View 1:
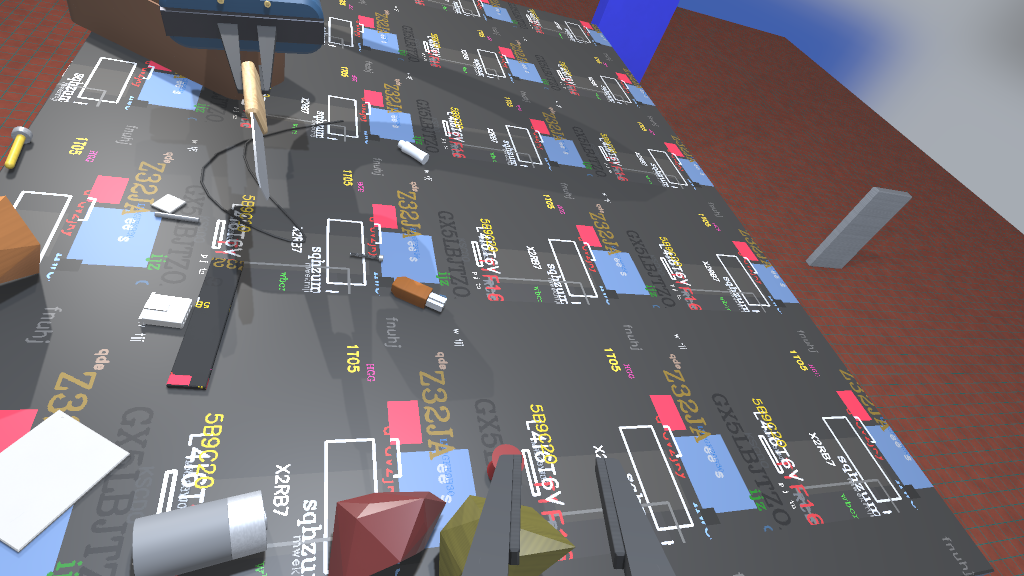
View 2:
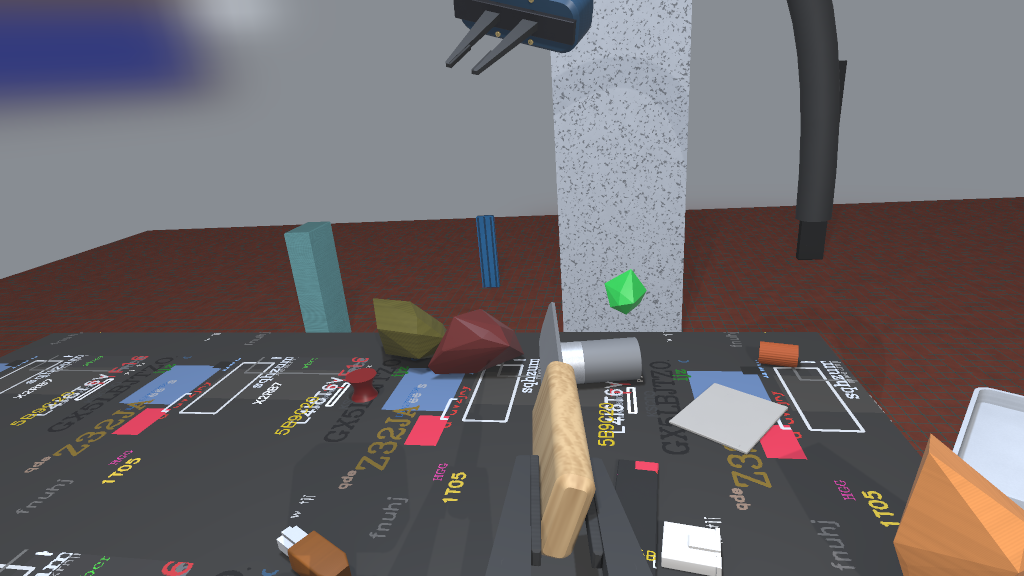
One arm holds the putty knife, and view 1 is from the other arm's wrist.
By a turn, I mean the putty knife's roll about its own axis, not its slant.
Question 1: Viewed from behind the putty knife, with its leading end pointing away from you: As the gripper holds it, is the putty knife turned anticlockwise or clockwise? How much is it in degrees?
clockwise, 14°
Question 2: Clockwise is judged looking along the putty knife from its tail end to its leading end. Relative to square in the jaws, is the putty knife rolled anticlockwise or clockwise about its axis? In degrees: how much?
clockwise, 14°
